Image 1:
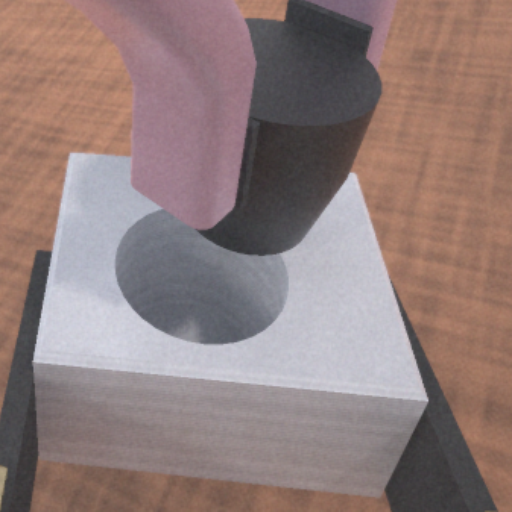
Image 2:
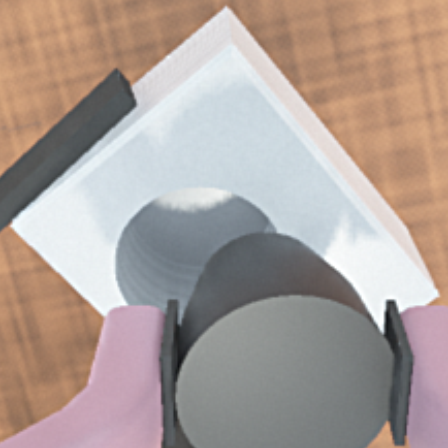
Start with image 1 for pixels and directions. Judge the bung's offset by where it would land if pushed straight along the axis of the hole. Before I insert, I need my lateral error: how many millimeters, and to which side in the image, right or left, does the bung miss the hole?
5 mm, right

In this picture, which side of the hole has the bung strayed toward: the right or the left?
It has strayed toward the right.

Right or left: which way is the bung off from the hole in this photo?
It's off to the right.

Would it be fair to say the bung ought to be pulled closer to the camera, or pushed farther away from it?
pulled

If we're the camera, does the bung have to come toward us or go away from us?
toward us

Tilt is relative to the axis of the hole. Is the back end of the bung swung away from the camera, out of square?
Yes
